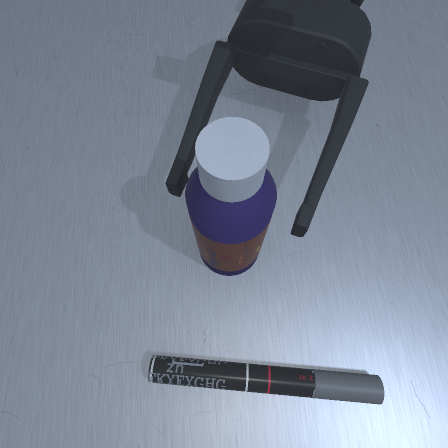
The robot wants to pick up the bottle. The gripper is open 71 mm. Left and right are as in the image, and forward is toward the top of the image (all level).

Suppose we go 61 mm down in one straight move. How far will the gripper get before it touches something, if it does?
About 28 mm
